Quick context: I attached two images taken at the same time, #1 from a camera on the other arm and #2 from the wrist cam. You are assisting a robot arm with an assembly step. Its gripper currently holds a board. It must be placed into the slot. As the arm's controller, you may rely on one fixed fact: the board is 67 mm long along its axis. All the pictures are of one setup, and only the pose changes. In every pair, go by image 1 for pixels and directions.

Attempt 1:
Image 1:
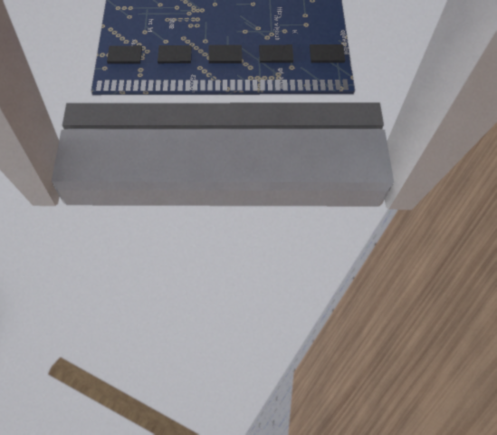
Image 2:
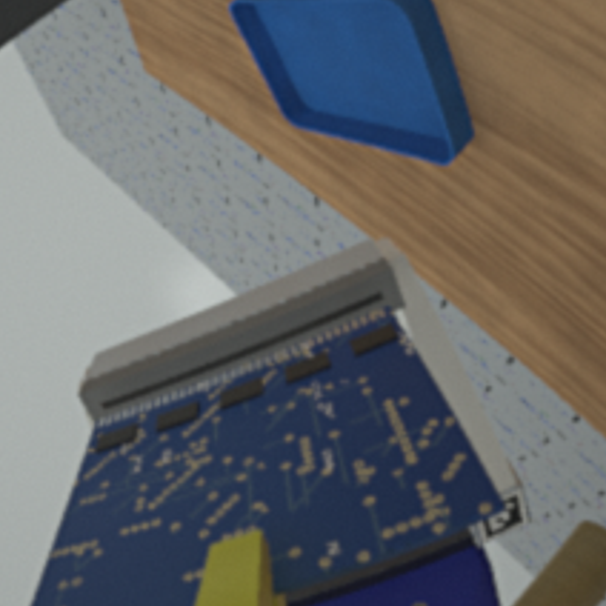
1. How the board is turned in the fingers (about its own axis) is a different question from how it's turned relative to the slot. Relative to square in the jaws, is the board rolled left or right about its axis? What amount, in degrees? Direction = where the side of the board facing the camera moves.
0°

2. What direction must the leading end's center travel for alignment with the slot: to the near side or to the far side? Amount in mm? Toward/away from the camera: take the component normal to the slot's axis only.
0 mm

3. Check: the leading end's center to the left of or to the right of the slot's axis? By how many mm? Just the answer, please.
0 mm

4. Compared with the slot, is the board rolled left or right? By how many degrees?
0°

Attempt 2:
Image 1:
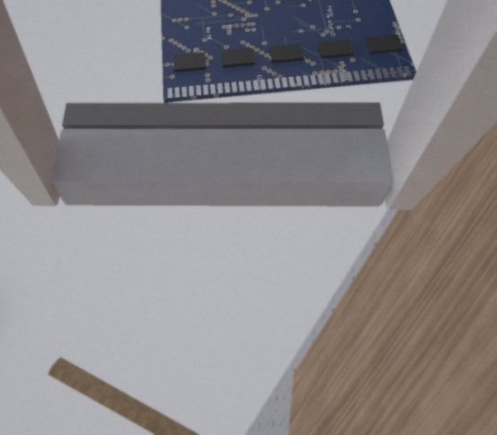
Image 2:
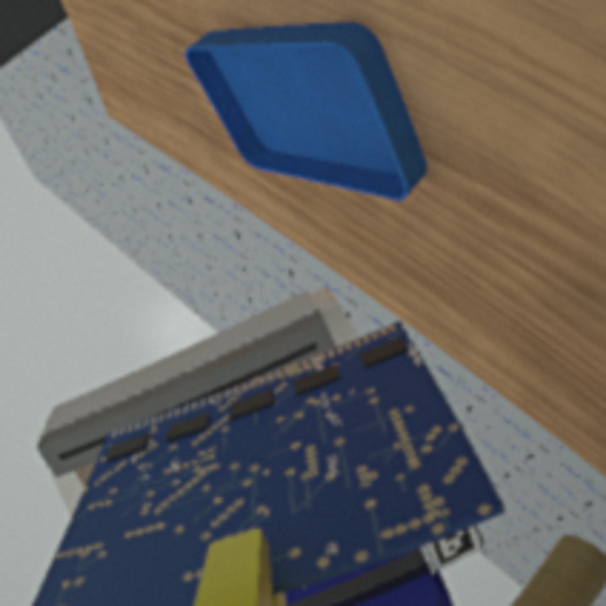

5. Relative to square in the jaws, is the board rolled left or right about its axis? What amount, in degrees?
0°

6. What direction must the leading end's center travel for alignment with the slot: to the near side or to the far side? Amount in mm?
Near side, 5 mm

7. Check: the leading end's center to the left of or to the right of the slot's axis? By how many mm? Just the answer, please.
Right, 18 mm

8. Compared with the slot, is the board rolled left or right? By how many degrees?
Left, 2°

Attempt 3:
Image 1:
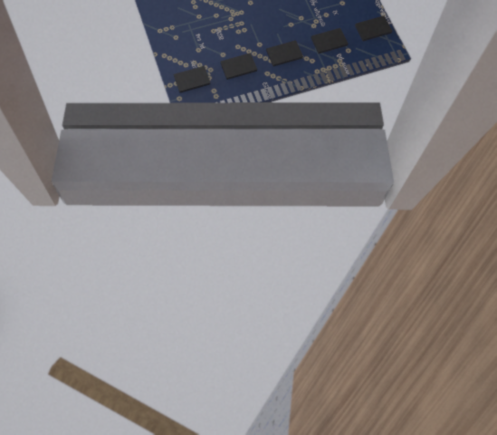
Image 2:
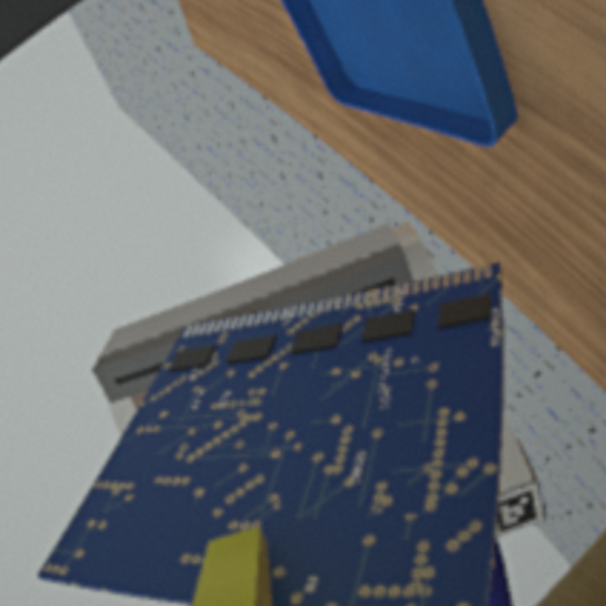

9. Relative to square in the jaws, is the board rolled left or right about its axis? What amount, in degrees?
Left, 1°

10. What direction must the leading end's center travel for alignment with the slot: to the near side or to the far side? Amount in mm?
Near side, 9 mm

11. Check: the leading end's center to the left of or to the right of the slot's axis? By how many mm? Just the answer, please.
Right, 21 mm

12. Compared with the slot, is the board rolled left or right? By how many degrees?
0°

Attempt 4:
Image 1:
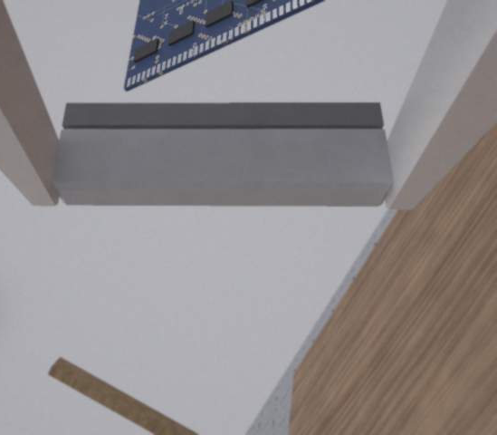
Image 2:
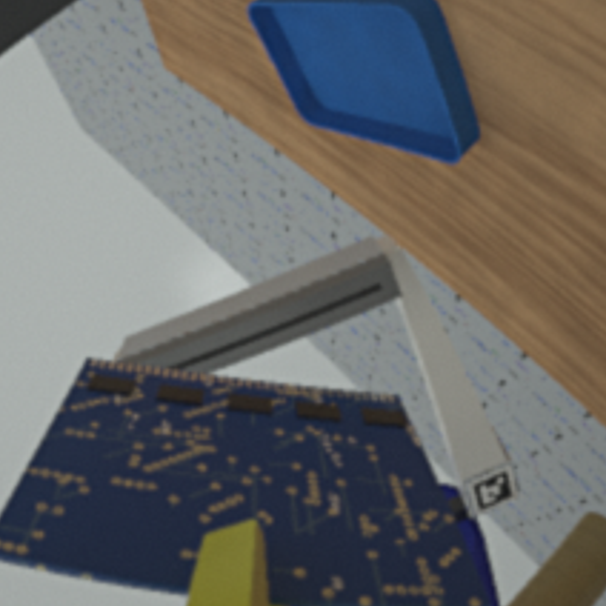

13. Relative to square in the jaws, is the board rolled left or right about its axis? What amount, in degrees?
Left, 31°

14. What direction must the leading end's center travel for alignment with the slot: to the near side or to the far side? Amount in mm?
Near side, 3 mm

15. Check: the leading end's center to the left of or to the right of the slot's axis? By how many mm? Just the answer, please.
Left, 1 mm

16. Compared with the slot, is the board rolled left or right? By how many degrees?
Left, 31°

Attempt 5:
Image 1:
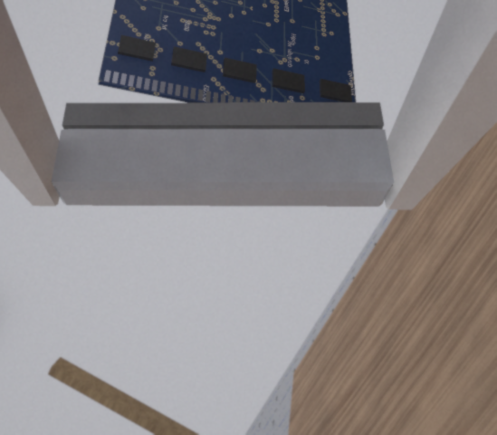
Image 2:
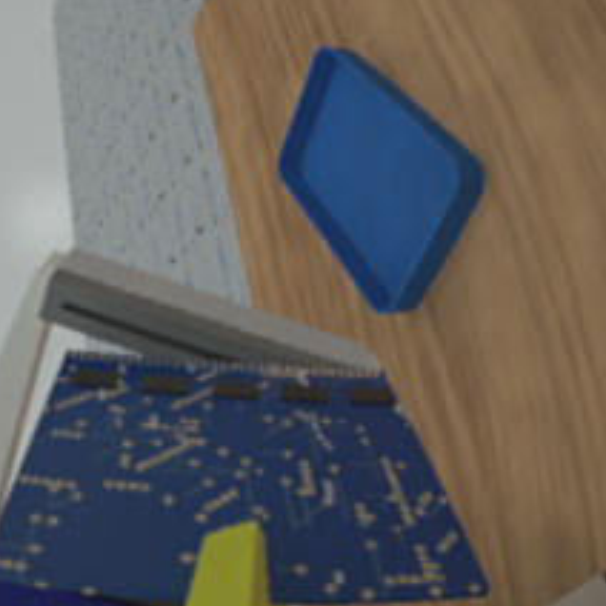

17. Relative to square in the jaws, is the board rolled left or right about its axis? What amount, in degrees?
Left, 29°

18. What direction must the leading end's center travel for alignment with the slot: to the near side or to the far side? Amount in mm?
0 mm

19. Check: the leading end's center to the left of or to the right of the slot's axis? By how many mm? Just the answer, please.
Right, 3 mm

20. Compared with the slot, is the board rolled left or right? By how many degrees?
Right, 15°
